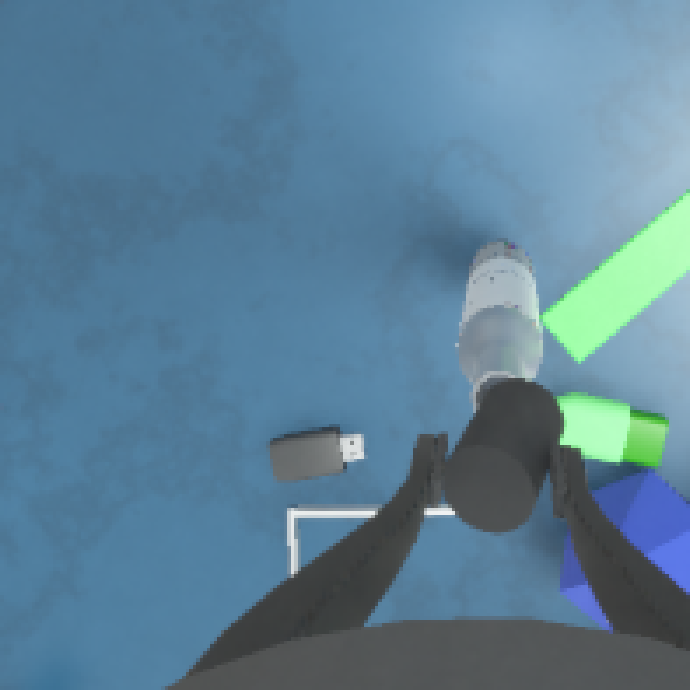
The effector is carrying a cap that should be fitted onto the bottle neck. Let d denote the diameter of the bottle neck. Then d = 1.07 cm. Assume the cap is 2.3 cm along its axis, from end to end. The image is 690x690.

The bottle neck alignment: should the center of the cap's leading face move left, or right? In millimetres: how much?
Left, 4 mm
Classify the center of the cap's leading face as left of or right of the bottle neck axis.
Right
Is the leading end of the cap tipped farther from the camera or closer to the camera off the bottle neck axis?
Closer
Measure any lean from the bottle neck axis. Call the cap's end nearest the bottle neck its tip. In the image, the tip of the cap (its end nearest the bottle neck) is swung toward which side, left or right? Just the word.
right
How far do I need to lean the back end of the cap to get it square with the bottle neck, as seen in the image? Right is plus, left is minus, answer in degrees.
16°
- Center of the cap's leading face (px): (522, 417)
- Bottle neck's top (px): (498, 397)
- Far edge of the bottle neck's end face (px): (499, 424)
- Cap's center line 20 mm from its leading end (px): (491, 480)
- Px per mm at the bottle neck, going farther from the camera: 5.0
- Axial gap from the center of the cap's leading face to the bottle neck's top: 13 mm
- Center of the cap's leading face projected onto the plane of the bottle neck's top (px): (521, 393)
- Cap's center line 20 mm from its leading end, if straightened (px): (524, 462)
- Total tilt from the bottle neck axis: 19°
